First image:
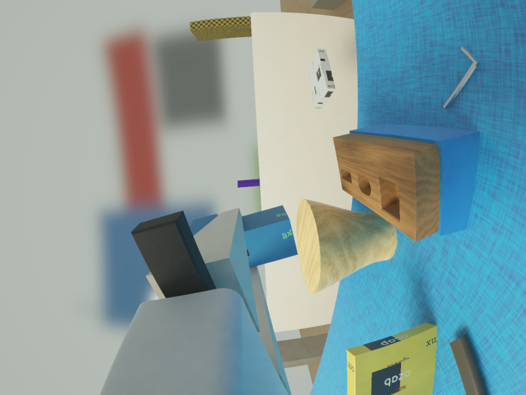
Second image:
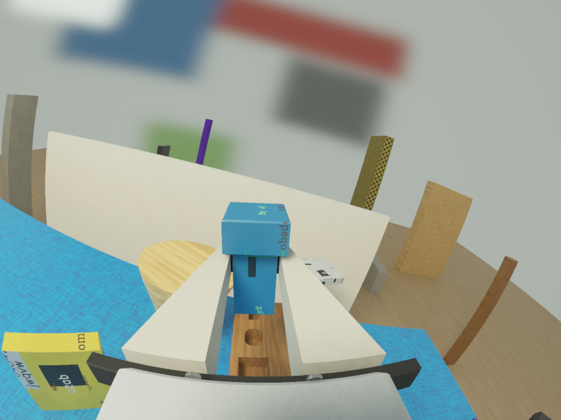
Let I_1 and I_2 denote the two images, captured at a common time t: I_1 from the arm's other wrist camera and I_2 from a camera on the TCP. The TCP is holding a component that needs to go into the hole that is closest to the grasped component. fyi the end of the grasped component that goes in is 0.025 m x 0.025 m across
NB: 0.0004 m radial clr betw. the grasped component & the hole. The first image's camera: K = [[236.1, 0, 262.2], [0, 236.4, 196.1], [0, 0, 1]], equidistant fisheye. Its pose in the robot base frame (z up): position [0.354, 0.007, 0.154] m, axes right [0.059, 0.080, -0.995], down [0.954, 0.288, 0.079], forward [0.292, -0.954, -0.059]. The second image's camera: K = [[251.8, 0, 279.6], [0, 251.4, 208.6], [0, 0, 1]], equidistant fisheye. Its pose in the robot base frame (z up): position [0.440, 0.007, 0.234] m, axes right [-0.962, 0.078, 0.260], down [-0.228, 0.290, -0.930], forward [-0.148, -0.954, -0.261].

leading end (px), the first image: (290, 228)
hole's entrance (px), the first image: (388, 198)
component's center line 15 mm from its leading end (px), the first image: (267, 235)
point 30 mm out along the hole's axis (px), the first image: (351, 210)
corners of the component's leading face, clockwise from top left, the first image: (282, 205), (289, 218), (298, 254), (290, 236)
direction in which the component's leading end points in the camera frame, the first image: [0.96, -0.27, 0.00]
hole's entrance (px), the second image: (253, 367)
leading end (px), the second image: (254, 302)
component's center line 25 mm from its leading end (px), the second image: (254, 271)
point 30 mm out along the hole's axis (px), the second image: (253, 345)
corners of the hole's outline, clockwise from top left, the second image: (238, 356), (268, 356), (269, 379), (237, 379)
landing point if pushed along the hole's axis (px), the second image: (253, 367)
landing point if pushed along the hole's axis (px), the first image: (388, 197)
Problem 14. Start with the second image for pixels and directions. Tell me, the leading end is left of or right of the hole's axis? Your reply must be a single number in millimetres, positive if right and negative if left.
0
